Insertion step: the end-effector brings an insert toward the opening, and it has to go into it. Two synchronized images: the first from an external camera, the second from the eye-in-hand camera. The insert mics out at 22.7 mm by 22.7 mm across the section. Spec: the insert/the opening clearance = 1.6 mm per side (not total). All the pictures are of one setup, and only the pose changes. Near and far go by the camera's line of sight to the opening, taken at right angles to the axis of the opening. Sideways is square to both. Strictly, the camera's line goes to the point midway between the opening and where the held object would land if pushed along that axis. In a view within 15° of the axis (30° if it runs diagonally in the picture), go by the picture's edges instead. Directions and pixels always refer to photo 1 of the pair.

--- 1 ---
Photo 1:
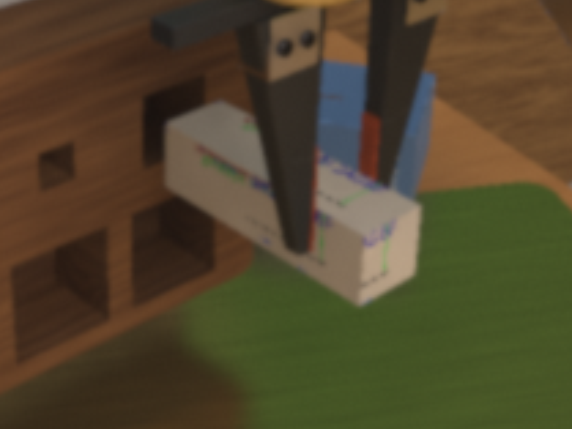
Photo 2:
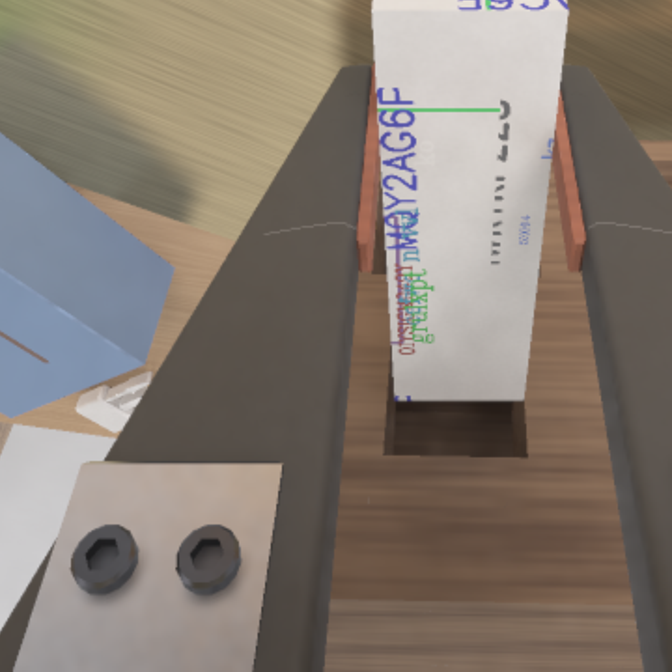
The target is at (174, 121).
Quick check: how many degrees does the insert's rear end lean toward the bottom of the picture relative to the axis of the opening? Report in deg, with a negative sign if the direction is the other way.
0.6
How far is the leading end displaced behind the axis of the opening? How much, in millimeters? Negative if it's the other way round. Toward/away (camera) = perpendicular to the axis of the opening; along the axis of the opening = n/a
2.1
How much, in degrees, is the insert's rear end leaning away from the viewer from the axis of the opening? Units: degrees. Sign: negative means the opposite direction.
0.8
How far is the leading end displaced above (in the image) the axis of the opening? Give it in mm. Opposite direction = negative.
-3.1
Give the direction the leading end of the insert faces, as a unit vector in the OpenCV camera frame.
[-0.65, -0.33, 0.68]

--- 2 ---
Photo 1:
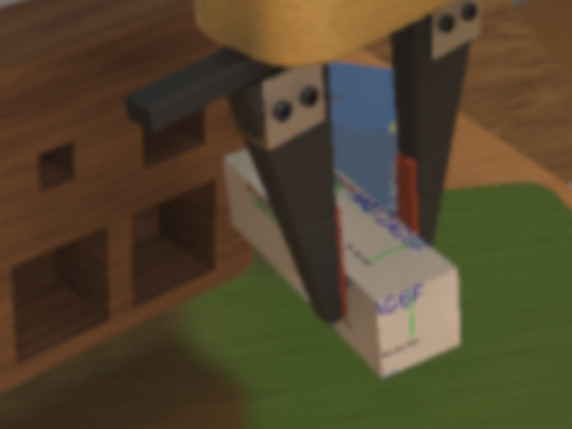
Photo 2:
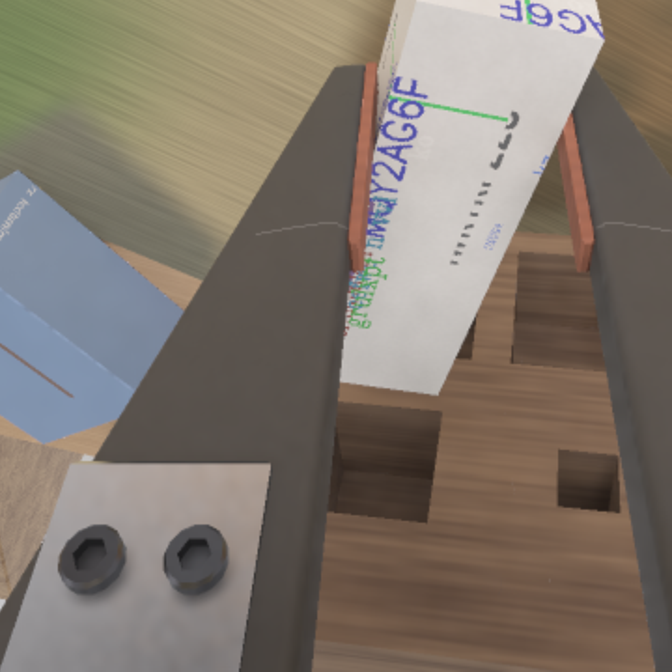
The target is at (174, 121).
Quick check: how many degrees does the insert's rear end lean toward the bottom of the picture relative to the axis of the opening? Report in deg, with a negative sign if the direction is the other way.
8.7
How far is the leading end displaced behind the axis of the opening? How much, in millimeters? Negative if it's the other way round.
-2.8
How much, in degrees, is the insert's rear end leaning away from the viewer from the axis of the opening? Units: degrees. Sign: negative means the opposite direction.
-13.4
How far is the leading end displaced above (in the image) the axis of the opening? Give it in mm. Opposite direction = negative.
-2.3
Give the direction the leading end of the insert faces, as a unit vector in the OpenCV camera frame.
[-0.42, -0.36, 0.84]

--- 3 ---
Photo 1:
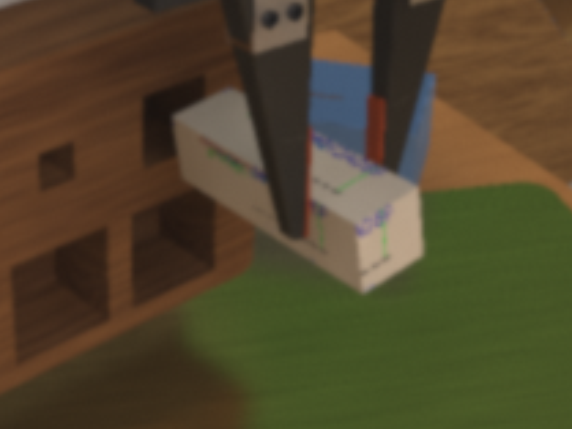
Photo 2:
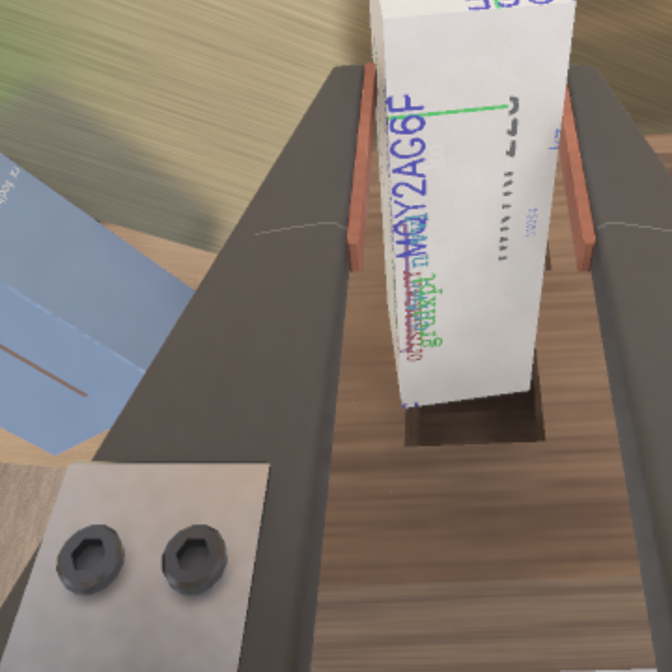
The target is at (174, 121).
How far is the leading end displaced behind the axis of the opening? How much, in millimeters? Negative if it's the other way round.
2.0
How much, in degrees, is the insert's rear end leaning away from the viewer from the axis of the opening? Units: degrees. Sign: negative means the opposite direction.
-4.3
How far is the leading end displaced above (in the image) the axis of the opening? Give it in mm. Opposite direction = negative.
1.7
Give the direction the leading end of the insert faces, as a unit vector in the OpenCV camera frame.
[-0.59, -0.31, 0.74]

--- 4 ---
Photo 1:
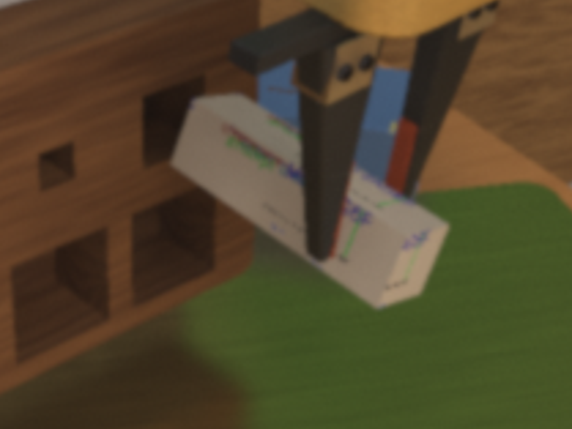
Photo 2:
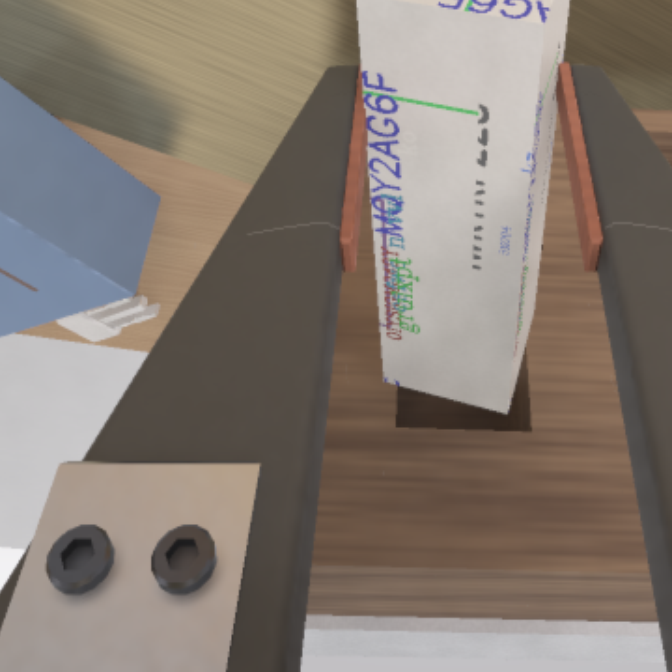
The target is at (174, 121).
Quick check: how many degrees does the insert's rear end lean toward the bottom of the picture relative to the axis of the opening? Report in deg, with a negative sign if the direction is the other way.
4.4
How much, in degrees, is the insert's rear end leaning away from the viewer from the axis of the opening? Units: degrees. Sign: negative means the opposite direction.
8.8
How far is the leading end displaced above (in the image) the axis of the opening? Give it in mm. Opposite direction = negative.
2.7
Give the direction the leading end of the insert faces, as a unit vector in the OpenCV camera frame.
[-0.70, -0.44, 0.57]

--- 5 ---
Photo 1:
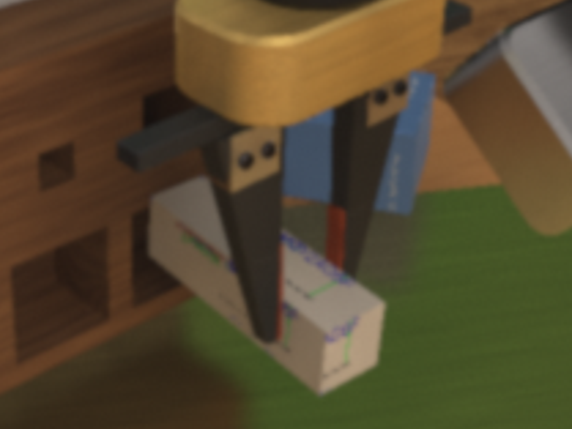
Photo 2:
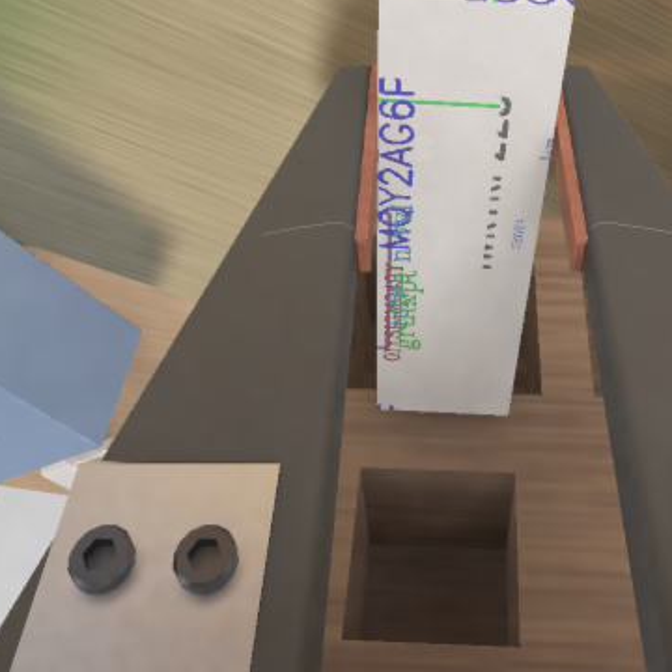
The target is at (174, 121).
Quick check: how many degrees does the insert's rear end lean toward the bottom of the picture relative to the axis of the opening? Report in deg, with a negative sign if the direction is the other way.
4.6
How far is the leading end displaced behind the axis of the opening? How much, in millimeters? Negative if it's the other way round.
21.6
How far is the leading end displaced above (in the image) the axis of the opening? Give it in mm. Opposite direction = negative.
-25.3
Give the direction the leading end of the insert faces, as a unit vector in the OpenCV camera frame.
[-0.62, -0.39, 0.69]
